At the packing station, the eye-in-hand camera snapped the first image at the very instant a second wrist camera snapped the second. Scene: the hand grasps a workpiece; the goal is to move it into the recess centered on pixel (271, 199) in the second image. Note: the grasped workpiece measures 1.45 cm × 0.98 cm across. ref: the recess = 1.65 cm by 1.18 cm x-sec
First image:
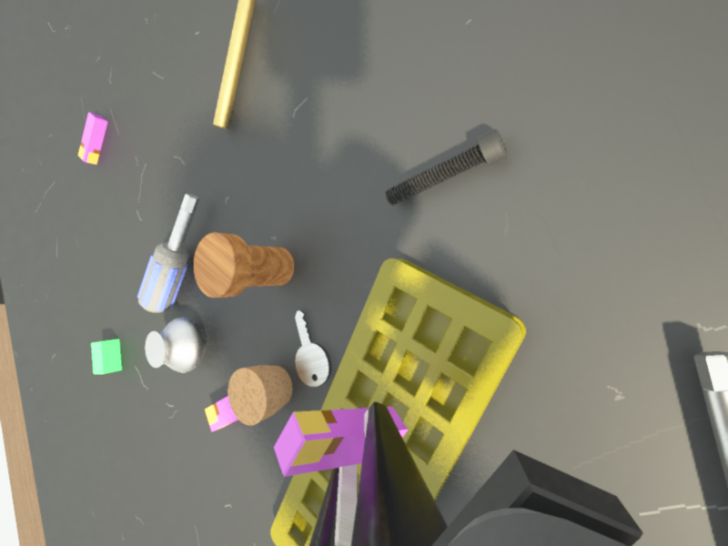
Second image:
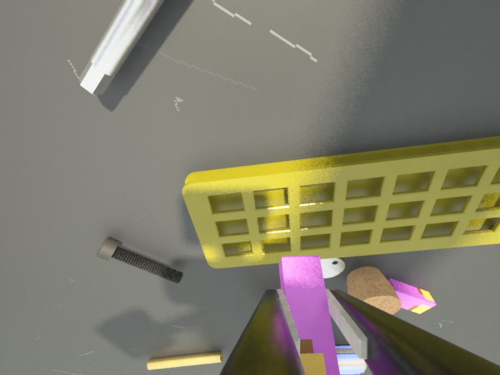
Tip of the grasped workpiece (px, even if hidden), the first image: [391, 432]
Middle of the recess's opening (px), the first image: [445, 397]
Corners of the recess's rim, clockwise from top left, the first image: [441, 372], [466, 389], [449, 422], [424, 405]
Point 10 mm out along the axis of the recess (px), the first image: [436, 404]
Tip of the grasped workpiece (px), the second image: [298, 259]
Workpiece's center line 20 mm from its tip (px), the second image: [305, 315]
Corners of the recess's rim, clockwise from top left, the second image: [252, 191], [287, 187], [288, 206], [255, 209]
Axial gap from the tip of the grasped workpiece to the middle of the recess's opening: 32.1 mm
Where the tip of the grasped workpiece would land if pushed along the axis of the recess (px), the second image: [287, 205]
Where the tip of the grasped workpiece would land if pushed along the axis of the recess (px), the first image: [426, 405]
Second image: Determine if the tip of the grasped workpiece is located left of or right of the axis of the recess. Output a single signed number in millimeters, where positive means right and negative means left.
7.4
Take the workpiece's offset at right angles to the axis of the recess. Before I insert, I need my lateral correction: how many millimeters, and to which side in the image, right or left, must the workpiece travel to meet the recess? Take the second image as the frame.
7.4 mm, left
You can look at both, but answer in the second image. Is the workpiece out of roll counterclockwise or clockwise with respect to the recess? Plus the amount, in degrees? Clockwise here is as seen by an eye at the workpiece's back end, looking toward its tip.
8° clockwise
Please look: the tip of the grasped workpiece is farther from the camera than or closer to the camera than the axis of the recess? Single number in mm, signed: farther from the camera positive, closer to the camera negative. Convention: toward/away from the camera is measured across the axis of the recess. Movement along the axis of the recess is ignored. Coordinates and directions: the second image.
5.7
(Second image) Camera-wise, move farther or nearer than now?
Nearer
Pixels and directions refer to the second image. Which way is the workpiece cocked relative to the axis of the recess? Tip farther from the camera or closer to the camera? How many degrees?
21° closer
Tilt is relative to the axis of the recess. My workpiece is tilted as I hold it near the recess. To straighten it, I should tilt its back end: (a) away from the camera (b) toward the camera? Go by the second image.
b
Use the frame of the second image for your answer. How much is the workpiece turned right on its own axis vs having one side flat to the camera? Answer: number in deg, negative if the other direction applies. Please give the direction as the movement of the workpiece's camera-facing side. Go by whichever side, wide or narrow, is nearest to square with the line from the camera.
12
